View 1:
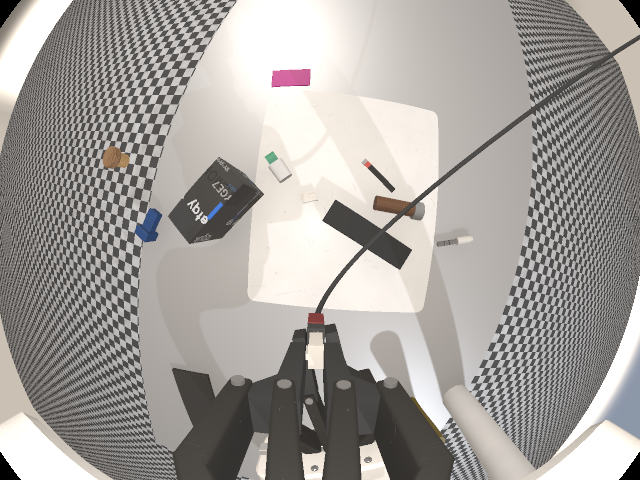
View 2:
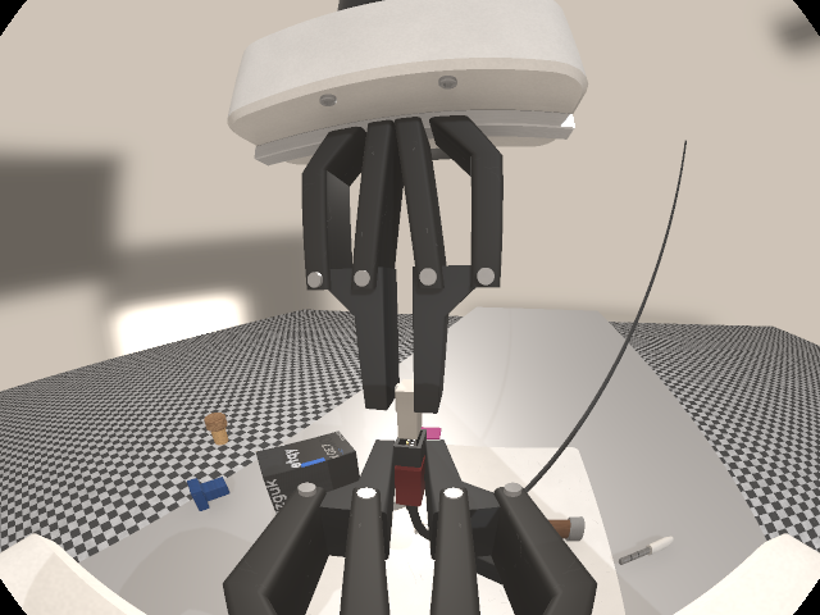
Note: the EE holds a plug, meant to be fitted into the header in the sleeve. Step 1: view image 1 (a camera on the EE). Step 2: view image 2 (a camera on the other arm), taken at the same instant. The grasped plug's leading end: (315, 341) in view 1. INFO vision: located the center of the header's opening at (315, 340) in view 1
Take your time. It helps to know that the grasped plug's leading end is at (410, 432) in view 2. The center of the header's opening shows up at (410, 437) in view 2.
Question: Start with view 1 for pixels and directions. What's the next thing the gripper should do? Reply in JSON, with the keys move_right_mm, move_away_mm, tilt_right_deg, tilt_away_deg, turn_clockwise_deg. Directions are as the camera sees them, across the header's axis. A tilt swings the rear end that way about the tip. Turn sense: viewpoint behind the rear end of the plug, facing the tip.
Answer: {"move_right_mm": 0.0, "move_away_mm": 0.1, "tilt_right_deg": 0, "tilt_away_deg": 0, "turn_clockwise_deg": 0}
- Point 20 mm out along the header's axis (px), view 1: (315, 357)
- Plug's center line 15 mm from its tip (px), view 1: (315, 354)
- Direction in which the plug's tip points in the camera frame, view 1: [-0.01, 0.00, 1.00]
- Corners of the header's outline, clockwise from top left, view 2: (404, 429), (422, 430), (417, 446), (397, 444)
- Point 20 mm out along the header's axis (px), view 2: (409, 385)
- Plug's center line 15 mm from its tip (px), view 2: (409, 392)
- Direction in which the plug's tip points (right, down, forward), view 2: [0.02, 1.00, 0.09]
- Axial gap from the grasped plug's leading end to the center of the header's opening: 2.2 mm
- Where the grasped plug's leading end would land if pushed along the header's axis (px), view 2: (410, 437)
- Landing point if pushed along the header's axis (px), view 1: (315, 340)
